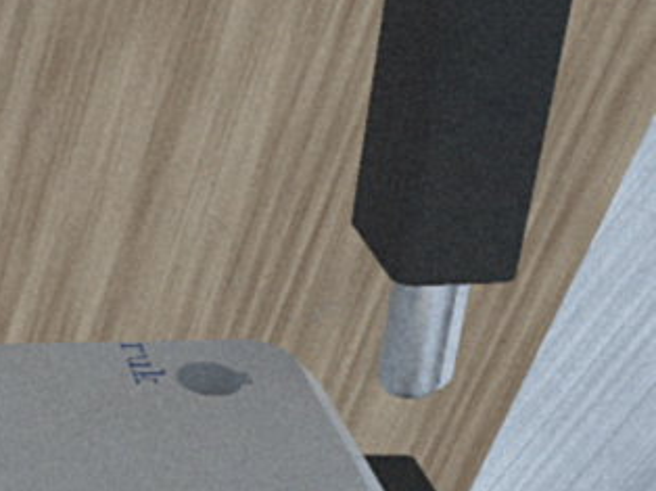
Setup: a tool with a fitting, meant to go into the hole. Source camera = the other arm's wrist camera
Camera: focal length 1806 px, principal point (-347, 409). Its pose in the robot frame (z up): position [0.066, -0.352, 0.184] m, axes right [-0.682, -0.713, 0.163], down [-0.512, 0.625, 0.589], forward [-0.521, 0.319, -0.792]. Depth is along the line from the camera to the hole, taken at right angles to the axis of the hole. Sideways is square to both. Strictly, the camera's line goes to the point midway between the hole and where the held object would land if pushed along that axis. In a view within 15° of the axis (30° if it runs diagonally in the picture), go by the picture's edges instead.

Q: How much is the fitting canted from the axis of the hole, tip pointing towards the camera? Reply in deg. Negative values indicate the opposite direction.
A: 1
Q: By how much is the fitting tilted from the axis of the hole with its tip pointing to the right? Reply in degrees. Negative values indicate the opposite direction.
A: 3
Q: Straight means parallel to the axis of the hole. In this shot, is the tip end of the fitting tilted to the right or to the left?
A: It's tilted to the right.
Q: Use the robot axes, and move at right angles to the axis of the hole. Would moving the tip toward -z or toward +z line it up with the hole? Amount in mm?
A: -z, 5.7 mm
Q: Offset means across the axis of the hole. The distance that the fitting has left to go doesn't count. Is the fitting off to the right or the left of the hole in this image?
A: The right
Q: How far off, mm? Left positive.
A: -11.5 mm
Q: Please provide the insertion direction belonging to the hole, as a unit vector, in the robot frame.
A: [-0.73, 0.68, 0.06]
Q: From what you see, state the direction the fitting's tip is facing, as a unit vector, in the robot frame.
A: [-0.75, 0.65, 0.11]
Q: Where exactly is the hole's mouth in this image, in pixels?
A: (208, 378)
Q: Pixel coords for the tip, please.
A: (406, 386)
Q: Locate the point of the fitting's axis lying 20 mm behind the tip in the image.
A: (461, 76)
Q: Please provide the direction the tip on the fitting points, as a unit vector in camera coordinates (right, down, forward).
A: [0.06, 0.85, 0.52]
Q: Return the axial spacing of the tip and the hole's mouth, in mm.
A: 1.7 mm
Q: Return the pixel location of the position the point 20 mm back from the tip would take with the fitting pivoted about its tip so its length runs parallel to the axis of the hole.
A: (480, 80)
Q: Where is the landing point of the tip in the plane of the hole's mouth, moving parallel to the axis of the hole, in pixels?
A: (400, 409)
